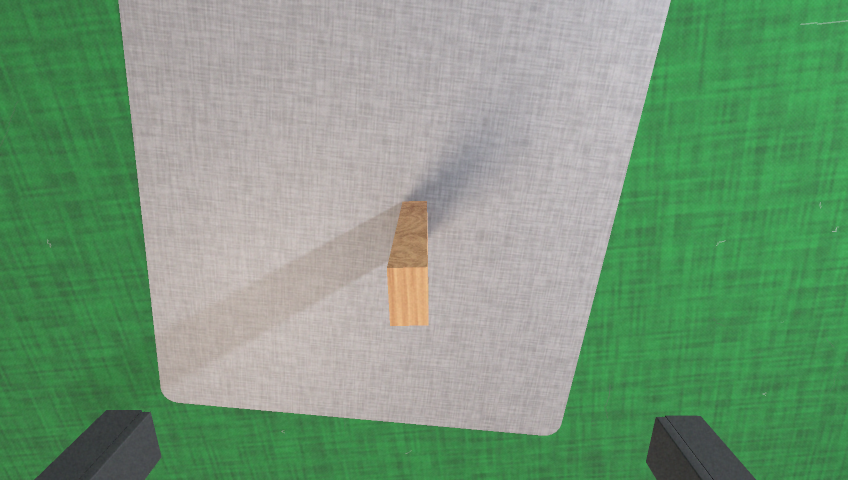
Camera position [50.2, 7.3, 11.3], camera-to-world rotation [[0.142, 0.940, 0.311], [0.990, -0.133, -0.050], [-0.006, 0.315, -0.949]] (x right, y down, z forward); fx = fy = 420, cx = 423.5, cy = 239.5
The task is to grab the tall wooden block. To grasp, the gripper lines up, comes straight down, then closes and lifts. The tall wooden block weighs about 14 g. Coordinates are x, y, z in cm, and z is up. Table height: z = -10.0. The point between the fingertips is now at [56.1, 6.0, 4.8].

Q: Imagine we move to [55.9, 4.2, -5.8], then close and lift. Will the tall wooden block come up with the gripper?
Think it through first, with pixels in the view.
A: Open fingertips: [263, 248] and [481, 249]
Their height above the table: 4.2 cm
Way in: clear.
The fingers overlap it by 4.9 cm from their tips.
Width at the pads: 2.2 cm
Once gripped, the pads press on it head-on.
Weight: about 14 g
Center of mass: [412, 249], 0.1 cm horizontally from the middle of where it's gripped
The pads can hold that.
Answer: Yes.

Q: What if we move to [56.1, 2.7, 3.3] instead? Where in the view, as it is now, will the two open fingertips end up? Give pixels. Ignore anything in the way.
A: [58, 401] and [469, 405]

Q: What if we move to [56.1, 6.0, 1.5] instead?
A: [233, 339] and [586, 343]

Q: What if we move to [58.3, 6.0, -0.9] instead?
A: [282, 357] and [562, 359]

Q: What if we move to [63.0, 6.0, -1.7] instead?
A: [318, 448] and [560, 450]

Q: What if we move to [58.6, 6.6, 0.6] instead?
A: [287, 391] and [596, 394]
